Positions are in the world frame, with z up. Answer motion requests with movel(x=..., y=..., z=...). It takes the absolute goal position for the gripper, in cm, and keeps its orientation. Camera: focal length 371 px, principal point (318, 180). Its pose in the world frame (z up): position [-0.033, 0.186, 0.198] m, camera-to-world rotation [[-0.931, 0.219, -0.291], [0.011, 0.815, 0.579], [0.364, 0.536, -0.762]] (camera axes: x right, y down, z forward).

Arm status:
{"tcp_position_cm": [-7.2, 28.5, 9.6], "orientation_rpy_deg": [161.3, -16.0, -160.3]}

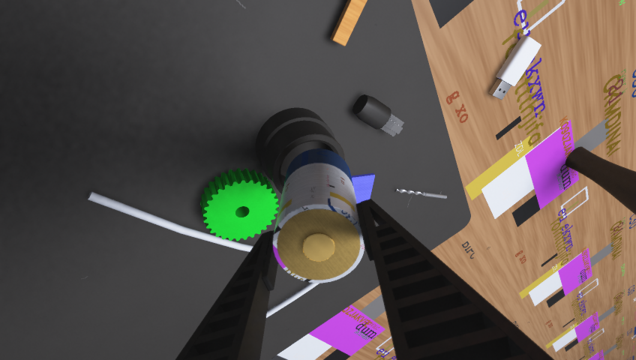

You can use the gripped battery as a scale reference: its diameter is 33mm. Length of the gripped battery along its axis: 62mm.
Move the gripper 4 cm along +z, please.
movel(x=-7.2, y=28.5, z=13.6)
